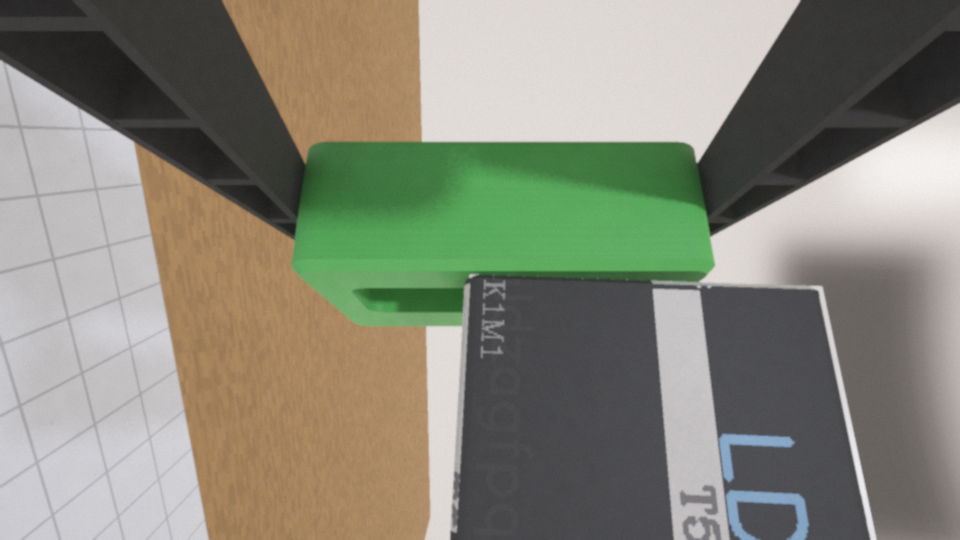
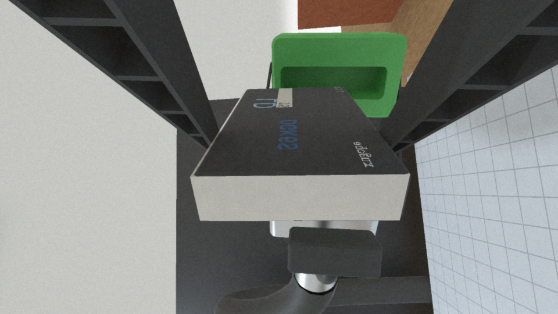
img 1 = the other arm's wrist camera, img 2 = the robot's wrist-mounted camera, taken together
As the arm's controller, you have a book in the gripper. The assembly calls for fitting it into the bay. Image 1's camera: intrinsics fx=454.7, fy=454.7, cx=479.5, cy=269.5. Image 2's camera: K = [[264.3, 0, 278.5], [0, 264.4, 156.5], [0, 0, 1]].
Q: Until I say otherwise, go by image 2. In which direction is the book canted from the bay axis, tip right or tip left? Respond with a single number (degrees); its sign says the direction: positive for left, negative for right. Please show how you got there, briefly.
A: Tip at [294, 101]
50 mm back along its center line: [296, 129]
If it were straight, that would be at [291, 129]
The difference has a component of 4.4 px right
At about 1.97 px/mm, that's 4.4 / 1.97 = 2.2 mm
Its tail end leans asin(2.2 / 50) = 3° that way, so its tip points left
Answer: +3

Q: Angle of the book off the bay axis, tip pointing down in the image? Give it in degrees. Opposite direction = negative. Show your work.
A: Tip at [294, 101]
50 mm back along its center line: [296, 129]
If it were straight, that would be at [291, 129]
The difference has a component of 0.1 px up in the image
At about 1.84 px/mm, that's 0.1 / 1.84 = 0.1 mm
Its tail end leans asin(0.1 / 50) = 0° that way
Answer: 0

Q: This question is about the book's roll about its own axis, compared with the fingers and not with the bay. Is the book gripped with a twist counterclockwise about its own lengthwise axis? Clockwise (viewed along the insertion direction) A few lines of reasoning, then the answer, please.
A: Across its tip, its midline runs from [247, 103] to [343, 100]
Square in the fingers, that would run from [246, 100] to [343, 103]
So it's rolled about 3° counterclockwise
Answer: Yes

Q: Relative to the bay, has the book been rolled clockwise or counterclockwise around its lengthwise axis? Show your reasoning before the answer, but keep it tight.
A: Across its tip, its midline runs from [247, 103] to [343, 100]
Matched to the bay, that would run from [246, 101] to [343, 101]
So it's rolled about 2° counterclockwise
Answer: Counterclockwise

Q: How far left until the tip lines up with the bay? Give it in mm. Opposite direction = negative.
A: -24.0

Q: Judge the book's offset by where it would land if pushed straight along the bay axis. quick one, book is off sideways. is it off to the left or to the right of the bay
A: to the left

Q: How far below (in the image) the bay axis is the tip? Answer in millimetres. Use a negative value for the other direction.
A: +12.4

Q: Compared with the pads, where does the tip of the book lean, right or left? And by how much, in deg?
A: 0°

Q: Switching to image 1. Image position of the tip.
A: [627, 293]

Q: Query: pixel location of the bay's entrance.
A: [506, 301]

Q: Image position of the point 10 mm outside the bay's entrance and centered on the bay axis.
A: [507, 344]

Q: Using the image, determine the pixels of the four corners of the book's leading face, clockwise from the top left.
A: [466, 274], [819, 286], [766, 309], [470, 299]

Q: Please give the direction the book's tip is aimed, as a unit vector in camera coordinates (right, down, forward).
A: [0.04, -0.94, 0.33]

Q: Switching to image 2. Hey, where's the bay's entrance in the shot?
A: [332, 83]

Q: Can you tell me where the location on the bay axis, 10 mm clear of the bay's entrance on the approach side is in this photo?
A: [333, 86]

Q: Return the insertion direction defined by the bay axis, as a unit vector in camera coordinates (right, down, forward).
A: [0.08, -0.46, 0.88]

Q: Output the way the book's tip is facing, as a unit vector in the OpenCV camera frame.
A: [0.04, -0.46, 0.88]

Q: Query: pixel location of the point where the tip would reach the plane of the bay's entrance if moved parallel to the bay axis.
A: [295, 101]

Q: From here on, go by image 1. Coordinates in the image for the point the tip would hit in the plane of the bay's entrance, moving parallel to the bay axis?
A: [626, 285]
